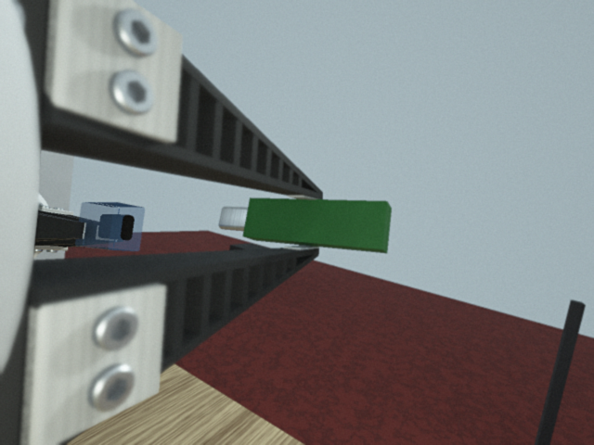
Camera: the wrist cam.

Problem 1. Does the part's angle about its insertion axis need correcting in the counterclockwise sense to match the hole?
Yes.

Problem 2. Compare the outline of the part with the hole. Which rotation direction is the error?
Clockwise

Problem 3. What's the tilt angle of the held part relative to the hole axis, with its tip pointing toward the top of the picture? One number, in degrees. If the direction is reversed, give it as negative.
+1.4

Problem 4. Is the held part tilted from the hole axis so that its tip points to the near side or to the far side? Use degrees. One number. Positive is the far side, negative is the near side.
-1.1

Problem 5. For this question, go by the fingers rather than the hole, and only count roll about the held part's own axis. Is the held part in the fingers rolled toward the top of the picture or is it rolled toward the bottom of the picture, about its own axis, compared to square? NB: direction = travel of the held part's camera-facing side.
Up

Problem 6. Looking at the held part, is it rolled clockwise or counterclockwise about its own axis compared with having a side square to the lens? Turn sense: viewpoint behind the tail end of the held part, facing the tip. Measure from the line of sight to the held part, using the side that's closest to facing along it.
Clockwise

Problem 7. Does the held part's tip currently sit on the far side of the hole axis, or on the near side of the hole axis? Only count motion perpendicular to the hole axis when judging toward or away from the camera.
Far side

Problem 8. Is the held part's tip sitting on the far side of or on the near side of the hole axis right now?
Far side

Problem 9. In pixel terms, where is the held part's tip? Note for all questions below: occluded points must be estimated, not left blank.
(223, 217)

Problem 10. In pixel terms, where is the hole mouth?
(127, 227)

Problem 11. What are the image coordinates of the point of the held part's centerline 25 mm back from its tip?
(271, 220)

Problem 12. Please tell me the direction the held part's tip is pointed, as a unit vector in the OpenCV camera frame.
[-0.89, -0.06, 0.45]

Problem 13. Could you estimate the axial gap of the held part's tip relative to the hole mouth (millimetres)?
28.8

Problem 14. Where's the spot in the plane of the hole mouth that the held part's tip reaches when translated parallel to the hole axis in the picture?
(177, 216)
